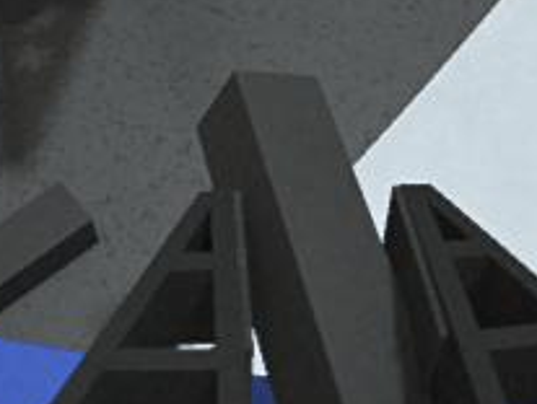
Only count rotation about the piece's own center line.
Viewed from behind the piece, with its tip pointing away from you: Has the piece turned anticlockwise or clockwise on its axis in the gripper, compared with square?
Clockwise

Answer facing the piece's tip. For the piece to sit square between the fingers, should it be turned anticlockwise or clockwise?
Clockwise

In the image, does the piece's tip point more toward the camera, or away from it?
Away
